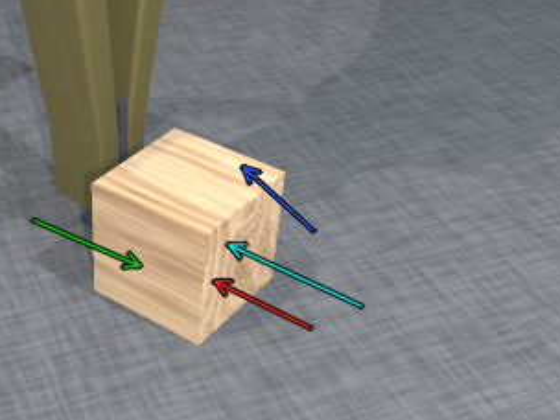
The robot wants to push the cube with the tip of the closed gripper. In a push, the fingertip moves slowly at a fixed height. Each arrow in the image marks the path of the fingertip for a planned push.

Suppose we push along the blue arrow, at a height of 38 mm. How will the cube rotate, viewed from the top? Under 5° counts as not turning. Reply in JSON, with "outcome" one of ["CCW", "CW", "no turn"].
{"outcome": "CCW"}
